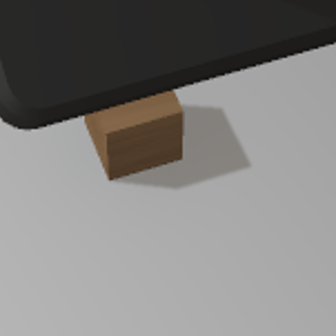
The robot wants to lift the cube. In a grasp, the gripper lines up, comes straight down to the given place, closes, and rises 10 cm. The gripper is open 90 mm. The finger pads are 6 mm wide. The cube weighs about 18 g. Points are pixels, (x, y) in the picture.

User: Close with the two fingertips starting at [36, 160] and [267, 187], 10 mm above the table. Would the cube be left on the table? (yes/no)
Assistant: yes
